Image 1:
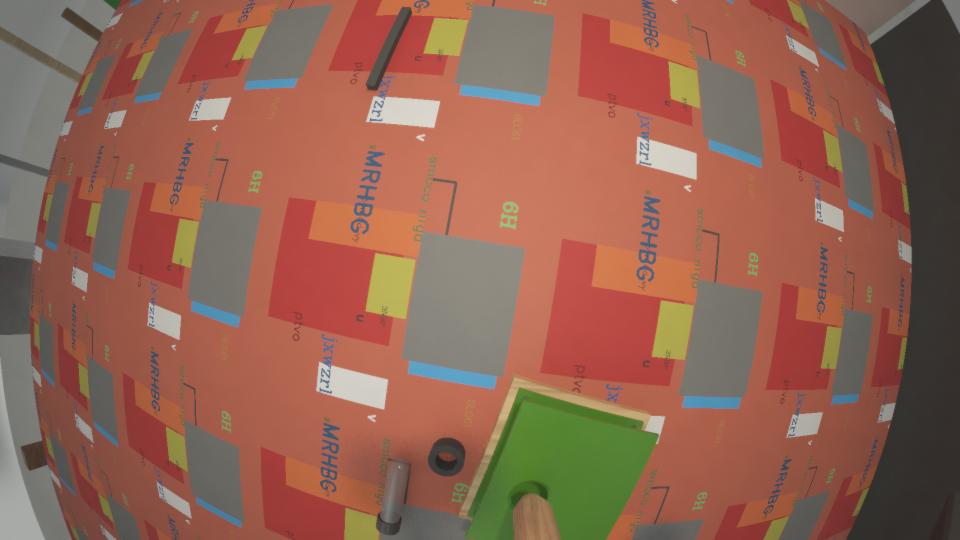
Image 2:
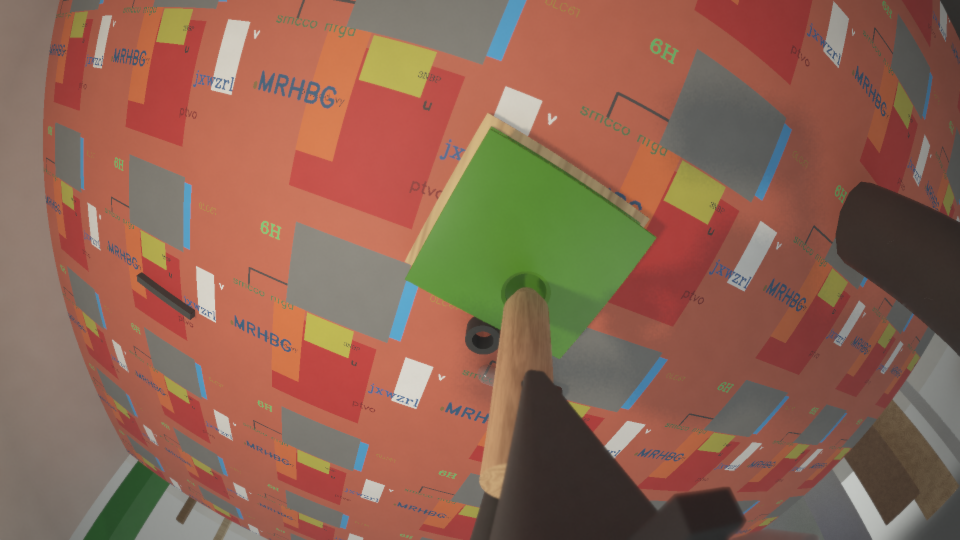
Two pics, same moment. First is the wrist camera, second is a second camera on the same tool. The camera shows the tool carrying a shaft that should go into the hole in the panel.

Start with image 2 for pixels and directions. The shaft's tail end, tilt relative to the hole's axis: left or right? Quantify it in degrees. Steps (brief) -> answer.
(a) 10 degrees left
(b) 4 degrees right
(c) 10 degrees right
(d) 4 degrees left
Tip at (526, 298)
50 mm back along its center line: (524, 364)
If it were straight, that would be at (533, 364)
The difference has a component of 9.5 px left
At about 2.72 px/mm, that's 9.5 / 2.72 = 3.5 mm
Its tail end leans asin(3.5 / 50) = 4° that way, so its tip points right
So: d
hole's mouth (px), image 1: (529, 498)
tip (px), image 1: (530, 502)
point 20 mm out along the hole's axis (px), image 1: (533, 518)
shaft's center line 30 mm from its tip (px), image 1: (535, 530)
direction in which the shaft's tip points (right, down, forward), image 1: [0.05, 0.14, 0.99]
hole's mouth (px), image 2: (525, 294)
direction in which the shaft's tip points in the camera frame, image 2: [0.13, -0.40, 0.91]
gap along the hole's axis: 4.2 mm
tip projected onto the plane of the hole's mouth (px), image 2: (525, 294)
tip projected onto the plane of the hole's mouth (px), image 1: (529, 498)
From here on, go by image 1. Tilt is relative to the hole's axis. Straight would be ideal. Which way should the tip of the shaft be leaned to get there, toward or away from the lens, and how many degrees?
Toward the lens, 4°
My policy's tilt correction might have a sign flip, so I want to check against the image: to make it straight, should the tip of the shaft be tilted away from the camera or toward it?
The tip should be tilted toward the camera.
